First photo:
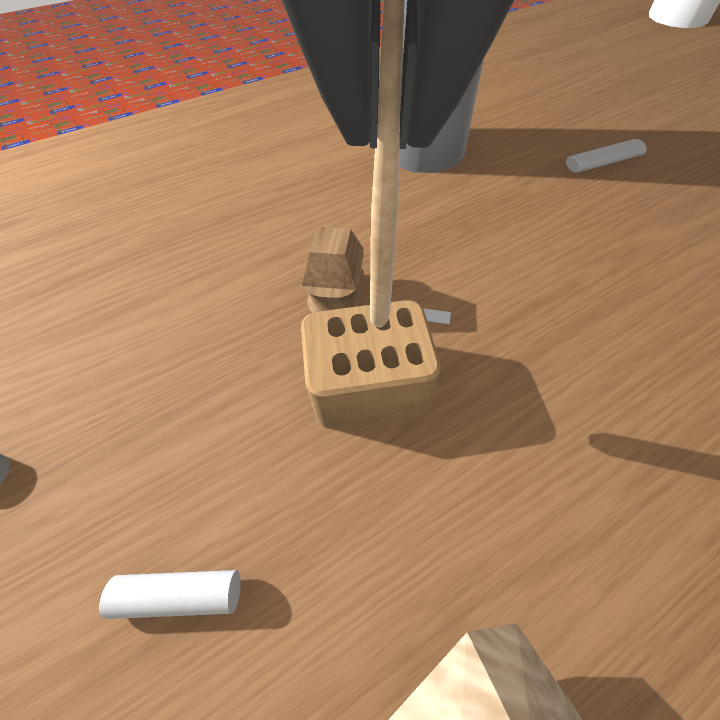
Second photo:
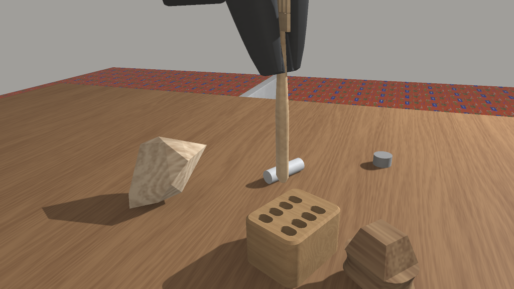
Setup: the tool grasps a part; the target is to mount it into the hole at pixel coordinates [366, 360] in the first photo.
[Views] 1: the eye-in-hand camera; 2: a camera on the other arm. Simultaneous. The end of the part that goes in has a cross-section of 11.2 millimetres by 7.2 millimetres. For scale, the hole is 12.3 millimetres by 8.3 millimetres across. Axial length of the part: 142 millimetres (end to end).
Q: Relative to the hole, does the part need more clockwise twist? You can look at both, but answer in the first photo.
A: No.

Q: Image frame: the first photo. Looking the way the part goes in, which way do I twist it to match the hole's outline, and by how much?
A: Counterclockwise, 23.8°

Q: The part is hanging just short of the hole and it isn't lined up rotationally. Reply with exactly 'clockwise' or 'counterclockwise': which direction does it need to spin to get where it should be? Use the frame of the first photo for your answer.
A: counterclockwise

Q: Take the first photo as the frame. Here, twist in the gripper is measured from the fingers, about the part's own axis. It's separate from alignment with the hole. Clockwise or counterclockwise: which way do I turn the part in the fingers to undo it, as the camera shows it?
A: counterclockwise

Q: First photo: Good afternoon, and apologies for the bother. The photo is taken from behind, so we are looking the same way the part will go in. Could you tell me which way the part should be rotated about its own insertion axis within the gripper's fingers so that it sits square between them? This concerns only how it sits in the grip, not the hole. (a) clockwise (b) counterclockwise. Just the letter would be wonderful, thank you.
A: b

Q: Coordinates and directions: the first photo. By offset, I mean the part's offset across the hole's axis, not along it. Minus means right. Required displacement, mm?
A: 6 mm

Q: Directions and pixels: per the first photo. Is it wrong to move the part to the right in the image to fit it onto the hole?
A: Yes

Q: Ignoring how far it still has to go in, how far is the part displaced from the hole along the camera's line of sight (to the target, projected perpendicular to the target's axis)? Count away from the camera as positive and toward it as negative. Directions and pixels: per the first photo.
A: +3 mm

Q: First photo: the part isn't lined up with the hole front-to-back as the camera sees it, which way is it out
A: back, away from the camera

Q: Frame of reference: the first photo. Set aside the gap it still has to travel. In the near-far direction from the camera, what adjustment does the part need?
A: Move it nearer the camera.
